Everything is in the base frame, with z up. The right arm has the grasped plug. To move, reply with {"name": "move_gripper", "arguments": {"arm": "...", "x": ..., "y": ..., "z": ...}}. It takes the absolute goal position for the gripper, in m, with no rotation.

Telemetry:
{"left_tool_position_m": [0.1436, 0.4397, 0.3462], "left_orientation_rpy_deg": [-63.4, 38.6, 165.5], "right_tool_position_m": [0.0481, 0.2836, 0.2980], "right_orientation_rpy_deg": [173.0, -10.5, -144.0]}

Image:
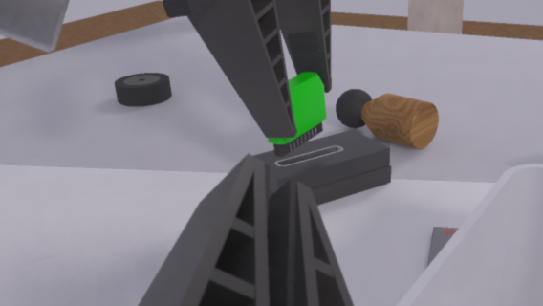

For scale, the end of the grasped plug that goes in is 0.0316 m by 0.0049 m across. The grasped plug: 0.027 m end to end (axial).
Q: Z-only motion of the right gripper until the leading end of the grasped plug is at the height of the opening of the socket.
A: {"name": "move_gripper", "arguments": {"arm": "right", "x": 0.0481, "y": 0.2836, "z": 0.2904}}
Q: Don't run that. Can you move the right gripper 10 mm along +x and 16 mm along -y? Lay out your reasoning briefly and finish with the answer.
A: Now at [0.0481, 0.2836, 0.2980]
Move by [0.0100, -0.0160, 0.0000]
x: 0.0481 + 0.0100 = 0.0581
y: 0.2836 - 0.0160 = 0.2676
z: 0.2980 + 0.0000 = 0.2980
Final answer: {"name": "move_gripper", "arguments": {"arm": "right", "x": 0.0581, "y": 0.2676, "z": 0.2980}}
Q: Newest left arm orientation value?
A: [-63.4, 38.6, 165.5]
